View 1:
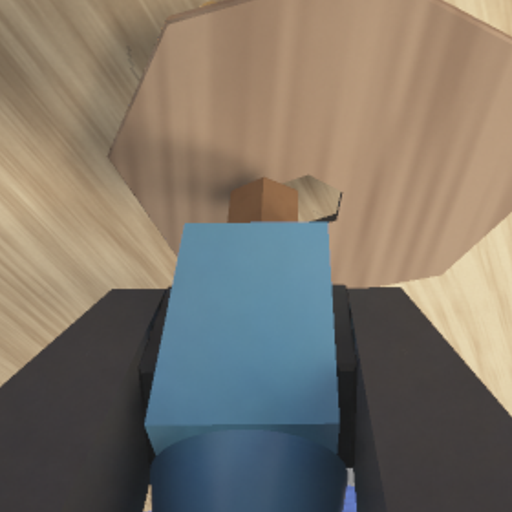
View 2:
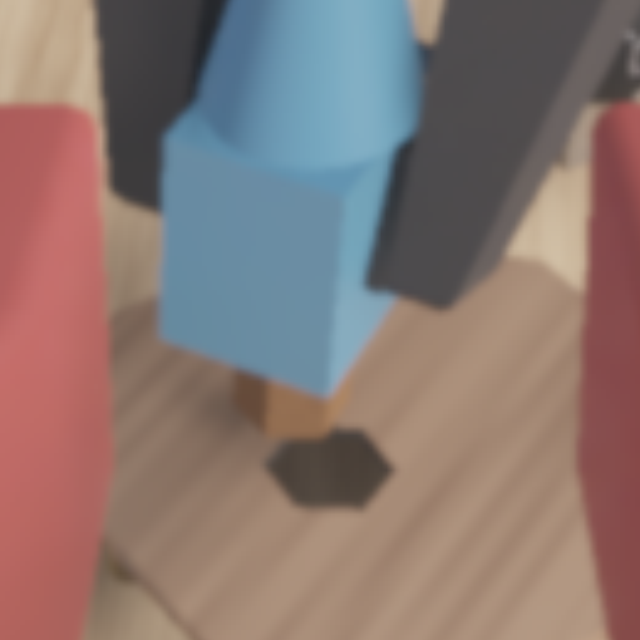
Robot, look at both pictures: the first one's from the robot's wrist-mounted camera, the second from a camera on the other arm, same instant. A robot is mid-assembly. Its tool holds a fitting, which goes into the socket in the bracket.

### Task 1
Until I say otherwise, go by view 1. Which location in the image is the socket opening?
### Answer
[304, 204]

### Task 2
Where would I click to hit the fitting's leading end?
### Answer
[265, 202]

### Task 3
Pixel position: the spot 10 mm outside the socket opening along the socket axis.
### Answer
[305, 254]

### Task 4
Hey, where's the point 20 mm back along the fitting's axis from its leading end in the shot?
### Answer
[258, 319]

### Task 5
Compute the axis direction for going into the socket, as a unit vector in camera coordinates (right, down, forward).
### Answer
[-0.01, -0.63, 0.78]

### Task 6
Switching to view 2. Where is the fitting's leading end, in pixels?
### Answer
[290, 404]

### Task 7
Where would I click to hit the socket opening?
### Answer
[329, 467]

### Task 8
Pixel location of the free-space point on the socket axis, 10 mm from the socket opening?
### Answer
[336, 392]

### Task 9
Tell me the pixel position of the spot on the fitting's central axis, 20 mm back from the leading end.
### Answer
[302, 248]

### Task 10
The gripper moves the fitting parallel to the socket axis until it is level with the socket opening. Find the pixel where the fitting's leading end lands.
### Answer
[288, 425]

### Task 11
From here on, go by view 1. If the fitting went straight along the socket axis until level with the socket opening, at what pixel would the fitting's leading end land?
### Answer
[266, 189]

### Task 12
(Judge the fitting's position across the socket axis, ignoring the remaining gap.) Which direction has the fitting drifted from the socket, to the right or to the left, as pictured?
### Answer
It has drifted to the left.

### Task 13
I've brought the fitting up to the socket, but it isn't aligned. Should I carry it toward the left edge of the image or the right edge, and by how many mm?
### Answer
The right edge, 6.1 mm

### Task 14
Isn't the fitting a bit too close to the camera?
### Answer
Yes

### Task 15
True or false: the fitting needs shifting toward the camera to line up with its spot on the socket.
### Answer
False

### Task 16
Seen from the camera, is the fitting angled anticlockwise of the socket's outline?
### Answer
Yes

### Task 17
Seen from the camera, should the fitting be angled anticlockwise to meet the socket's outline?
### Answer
No
